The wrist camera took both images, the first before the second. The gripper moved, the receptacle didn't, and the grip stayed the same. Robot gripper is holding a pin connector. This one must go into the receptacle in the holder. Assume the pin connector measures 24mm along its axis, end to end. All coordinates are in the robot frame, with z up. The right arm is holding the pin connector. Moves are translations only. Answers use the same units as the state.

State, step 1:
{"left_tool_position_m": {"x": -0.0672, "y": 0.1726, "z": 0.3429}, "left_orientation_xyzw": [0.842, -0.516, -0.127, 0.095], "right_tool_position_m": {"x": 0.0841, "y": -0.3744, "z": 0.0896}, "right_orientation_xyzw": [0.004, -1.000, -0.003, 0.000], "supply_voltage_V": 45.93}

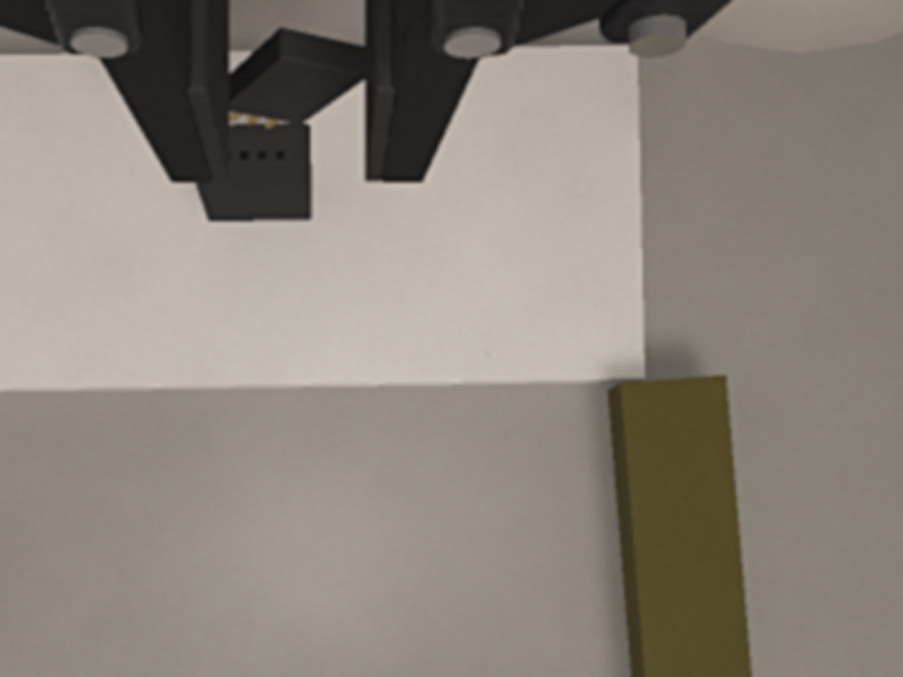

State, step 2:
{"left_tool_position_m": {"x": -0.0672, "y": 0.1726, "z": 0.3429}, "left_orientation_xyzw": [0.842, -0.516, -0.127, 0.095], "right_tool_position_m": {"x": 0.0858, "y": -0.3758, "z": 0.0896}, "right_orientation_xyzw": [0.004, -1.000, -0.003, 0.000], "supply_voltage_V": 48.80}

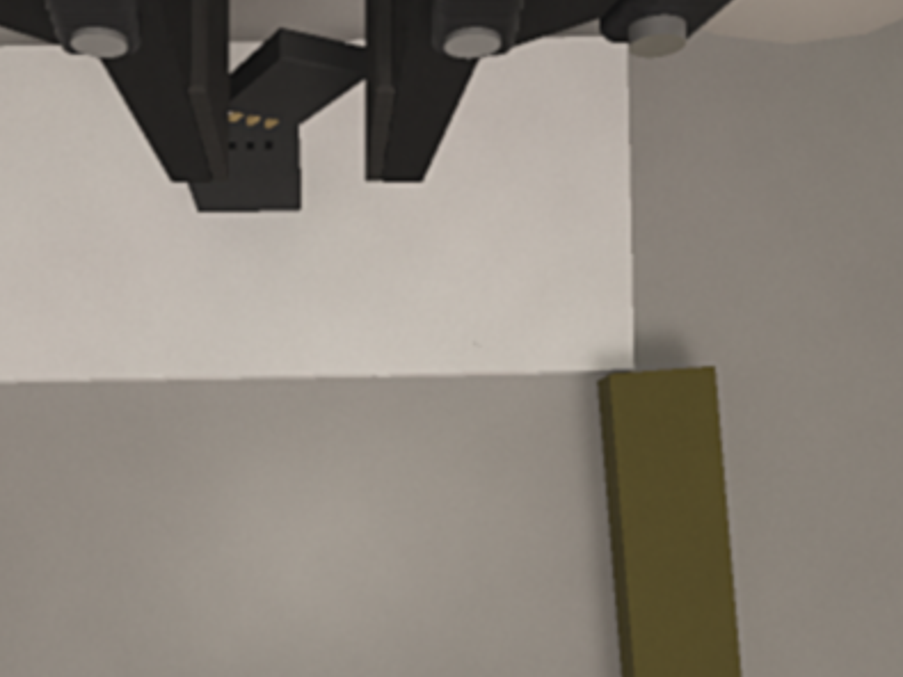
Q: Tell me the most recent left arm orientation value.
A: [0.842, -0.516, -0.127, 0.095]

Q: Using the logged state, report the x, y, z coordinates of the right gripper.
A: {"x": 0.0858, "y": -0.3758, "z": 0.0896}

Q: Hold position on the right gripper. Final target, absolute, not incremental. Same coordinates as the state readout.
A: {"x": 0.0858, "y": -0.3758, "z": 0.0896}
